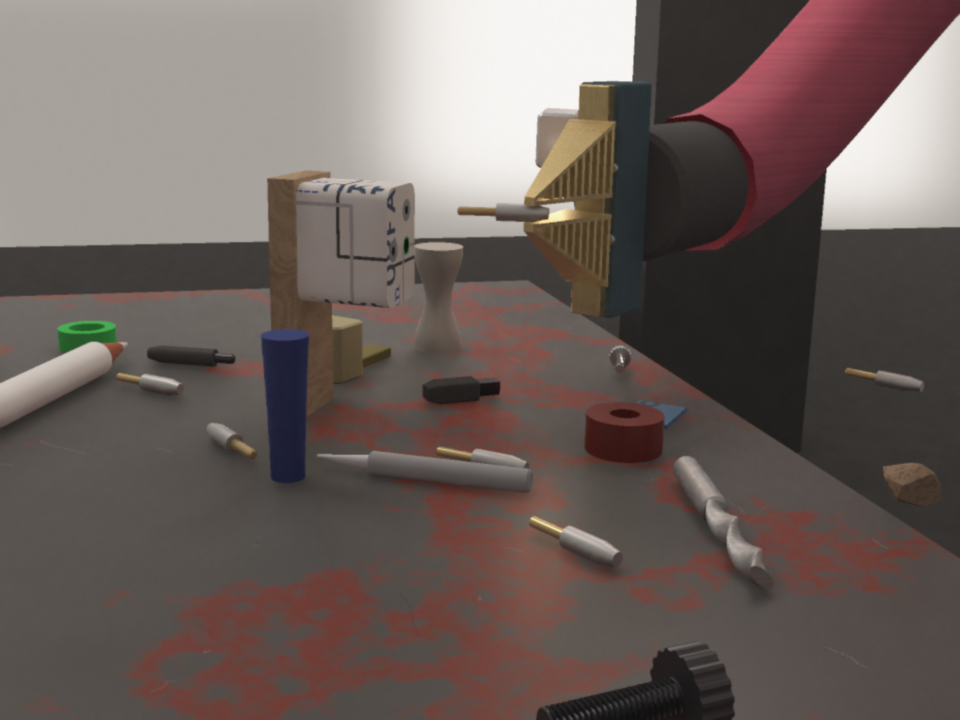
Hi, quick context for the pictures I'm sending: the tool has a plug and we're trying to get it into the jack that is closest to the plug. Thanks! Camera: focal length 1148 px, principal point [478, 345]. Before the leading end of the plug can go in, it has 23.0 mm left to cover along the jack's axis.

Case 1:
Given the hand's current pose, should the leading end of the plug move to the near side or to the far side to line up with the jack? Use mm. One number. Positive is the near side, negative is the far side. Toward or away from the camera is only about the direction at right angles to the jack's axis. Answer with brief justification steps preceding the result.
Leading end at [457, 210], jack at [406, 210]
Gap along the axis ≈ 23.0 mm
Pushed straight in, it lands at [410, 207]
Its miss has a component of 3.8 px to the far side
Scale that way ≈ 0.76 px/mm
Offset = 3.8 / 0.76 = 5.0 mm
Answer: 5.0

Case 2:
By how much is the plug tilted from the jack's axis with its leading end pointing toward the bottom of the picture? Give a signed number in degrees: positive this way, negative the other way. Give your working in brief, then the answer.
Leading end at [457, 210]
30 mm back along its center line: [523, 212]
If it were straight, that would be at [521, 214]
The difference has a component of 1.9 px toward the top of the picture
At about 2.25 px/mm, that's 1.9 / 2.25 = 0.8 mm
Its back end leans asin(0.8 / 30) = 2° that way, so its leading end points toward the bottom of the picture
Answer: 2
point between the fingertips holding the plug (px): [528, 214]
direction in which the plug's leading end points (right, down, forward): [-0.98, -0.05, 0.18]
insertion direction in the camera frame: [-0.96, -0.09, 0.28]
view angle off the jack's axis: 70°
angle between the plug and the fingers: 63°
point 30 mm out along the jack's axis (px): [469, 213]
